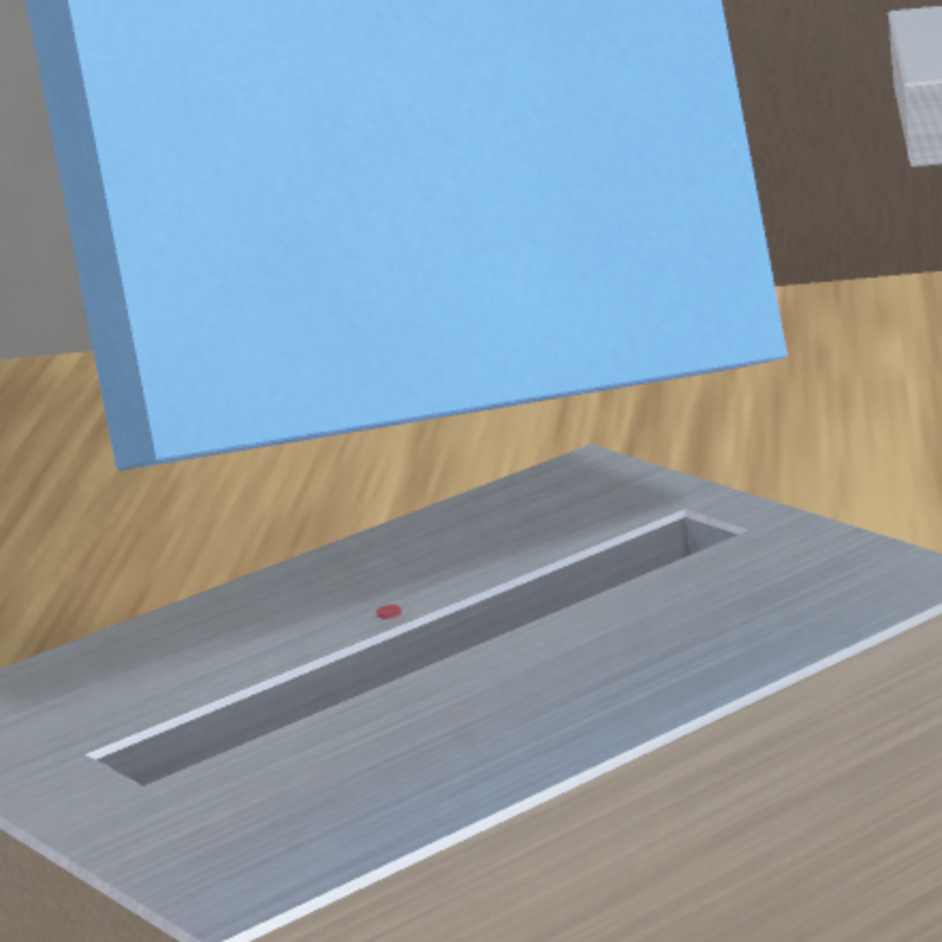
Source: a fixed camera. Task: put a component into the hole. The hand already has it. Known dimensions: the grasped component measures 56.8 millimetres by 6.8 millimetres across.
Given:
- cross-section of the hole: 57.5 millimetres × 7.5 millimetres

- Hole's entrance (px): (439, 634)
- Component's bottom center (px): (475, 410)
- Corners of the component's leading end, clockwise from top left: (116, 471), (156, 461), (787, 357), (738, 368)
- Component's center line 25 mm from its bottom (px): (414, 90)
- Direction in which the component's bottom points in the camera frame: [0.18, 0.98, 0.03]
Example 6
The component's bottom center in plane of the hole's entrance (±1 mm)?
No
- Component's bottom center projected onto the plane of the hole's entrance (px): (506, 626)
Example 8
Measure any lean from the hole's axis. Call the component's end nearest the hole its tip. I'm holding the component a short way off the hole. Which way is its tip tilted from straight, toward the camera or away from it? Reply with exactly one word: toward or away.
toward
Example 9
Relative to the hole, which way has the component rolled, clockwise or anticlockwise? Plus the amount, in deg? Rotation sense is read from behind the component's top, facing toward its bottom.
Clockwise, 1 deg
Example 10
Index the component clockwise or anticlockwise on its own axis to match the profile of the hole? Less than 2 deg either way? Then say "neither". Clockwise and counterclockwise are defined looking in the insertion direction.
neither
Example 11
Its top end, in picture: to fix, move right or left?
right
